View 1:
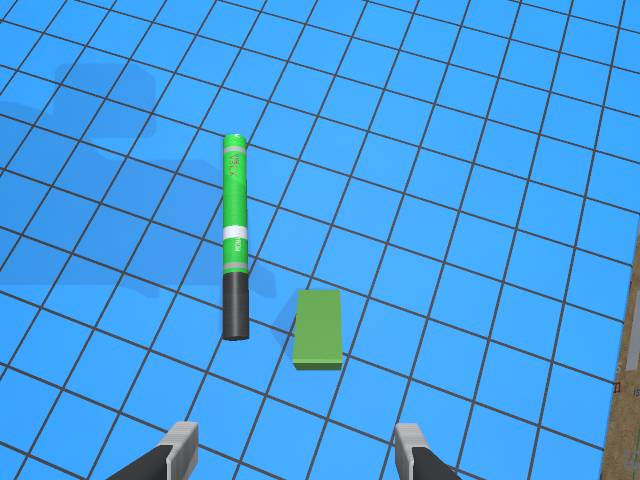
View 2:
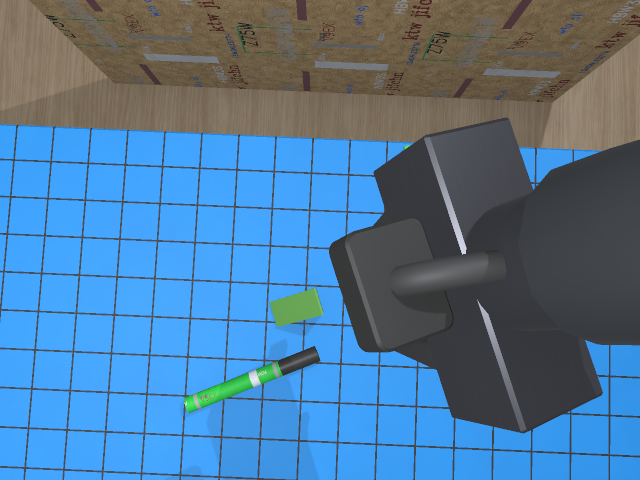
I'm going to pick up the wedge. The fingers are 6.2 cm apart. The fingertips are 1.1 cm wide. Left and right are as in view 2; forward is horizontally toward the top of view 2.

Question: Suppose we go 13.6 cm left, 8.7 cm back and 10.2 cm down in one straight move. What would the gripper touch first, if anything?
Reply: Nothing
